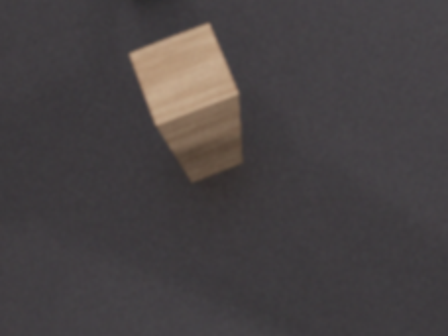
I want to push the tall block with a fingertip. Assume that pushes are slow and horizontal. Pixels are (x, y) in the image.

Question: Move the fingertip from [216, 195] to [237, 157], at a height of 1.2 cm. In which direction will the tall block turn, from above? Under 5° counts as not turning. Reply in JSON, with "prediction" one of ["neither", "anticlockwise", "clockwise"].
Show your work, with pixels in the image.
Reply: In the image, it goes mostly up.
The center of mass is at [198, 119]. Projected to the push's height, it's at [206, 143].
The push's line passes right of the center of mass.
Pushing up, right of the center of mass, turns it counterclockwise.
Answer: {"prediction": "anticlockwise"}
